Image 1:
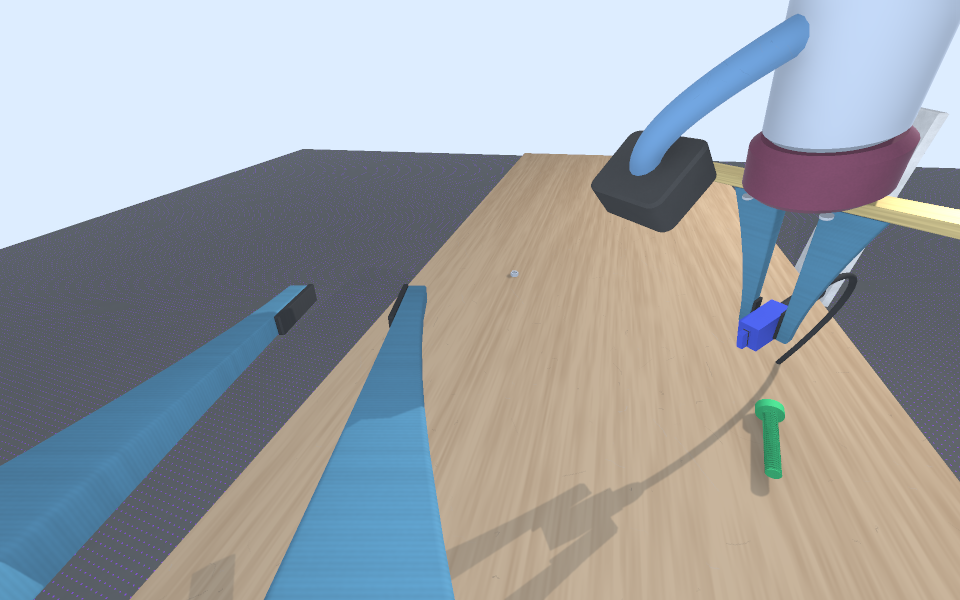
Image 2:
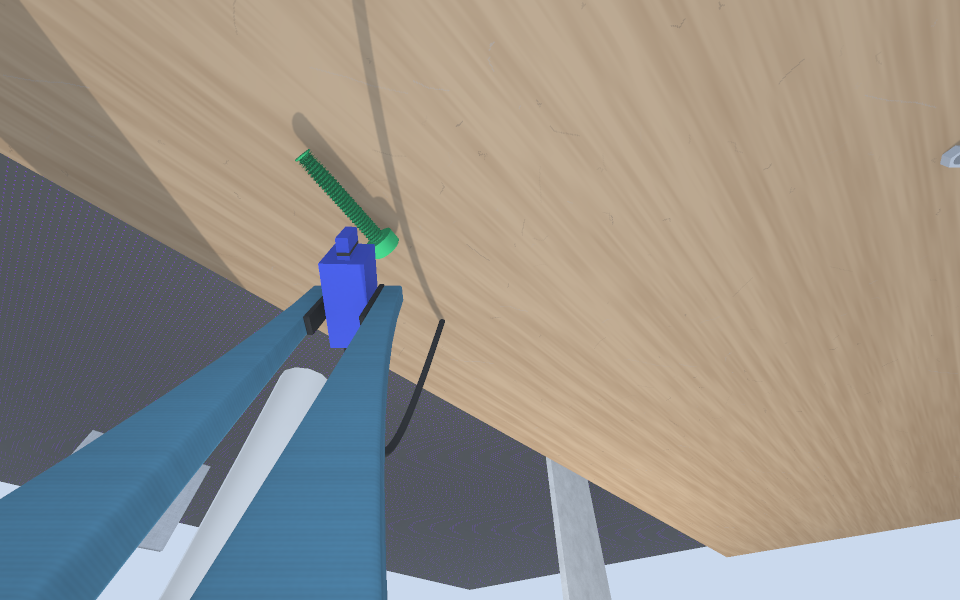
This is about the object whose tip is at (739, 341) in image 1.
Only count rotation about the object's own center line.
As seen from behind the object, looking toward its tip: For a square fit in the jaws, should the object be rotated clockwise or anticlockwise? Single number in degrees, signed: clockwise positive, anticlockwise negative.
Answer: -6

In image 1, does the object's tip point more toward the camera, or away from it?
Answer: toward
